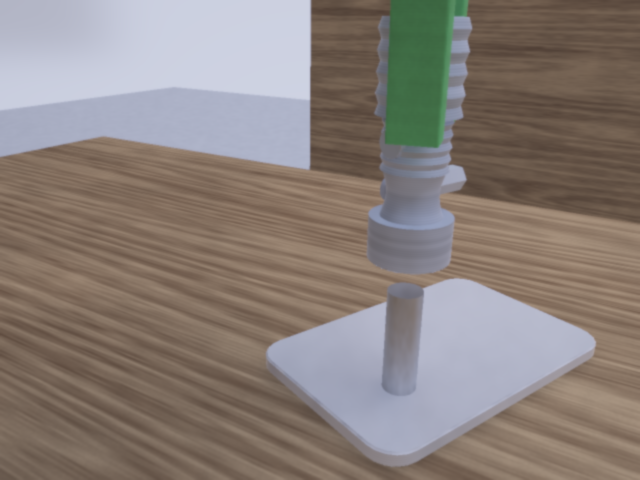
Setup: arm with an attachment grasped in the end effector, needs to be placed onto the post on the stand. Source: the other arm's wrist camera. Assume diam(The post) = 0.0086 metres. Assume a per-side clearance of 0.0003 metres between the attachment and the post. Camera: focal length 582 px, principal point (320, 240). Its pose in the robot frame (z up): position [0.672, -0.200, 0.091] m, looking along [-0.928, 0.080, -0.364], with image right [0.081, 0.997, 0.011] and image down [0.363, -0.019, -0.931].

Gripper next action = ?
It's lined up and straight, so slide it straight on.

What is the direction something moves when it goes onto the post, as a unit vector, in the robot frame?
[0.00, 0.00, -1.00]

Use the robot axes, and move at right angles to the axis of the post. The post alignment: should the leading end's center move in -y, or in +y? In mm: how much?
0.0 mm

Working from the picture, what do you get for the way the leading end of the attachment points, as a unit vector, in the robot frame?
[0.00, 0.00, -1.00]

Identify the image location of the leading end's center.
(408, 257)

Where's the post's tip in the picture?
(405, 290)

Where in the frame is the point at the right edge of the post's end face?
(424, 292)

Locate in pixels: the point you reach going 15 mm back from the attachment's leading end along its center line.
(412, 195)

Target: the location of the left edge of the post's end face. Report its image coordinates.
(387, 288)

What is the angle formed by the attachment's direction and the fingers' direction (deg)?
0 degrees

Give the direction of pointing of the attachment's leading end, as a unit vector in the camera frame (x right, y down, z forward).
[-0.01, 0.93, 0.36]

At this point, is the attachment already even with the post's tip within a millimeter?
no

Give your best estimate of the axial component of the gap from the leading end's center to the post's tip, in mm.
8.4 mm

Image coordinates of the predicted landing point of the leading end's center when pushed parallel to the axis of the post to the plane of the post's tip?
(405, 290)

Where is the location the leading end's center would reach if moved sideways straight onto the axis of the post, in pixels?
(408, 257)
